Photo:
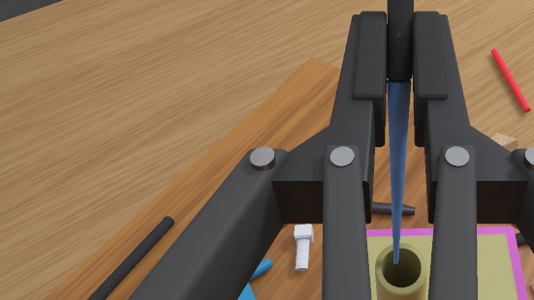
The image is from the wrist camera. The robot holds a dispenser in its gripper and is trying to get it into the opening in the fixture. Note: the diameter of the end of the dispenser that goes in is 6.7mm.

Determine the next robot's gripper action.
Swing the dispenser's tail end 33° closer to the camera, pivoting on its tip. Then guide it straight in.
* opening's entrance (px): (401, 267)
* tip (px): (396, 262)
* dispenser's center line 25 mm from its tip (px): (397, 179)
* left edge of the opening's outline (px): (381, 267)
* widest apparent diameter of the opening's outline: 40 px
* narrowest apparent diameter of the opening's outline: 39 px
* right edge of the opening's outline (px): (421, 267)
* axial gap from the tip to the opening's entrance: 0.5 mm
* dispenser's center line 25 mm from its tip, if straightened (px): (395, 216)
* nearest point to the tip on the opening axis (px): (401, 266)
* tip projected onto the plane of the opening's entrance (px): (396, 263)
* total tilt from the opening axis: 33°
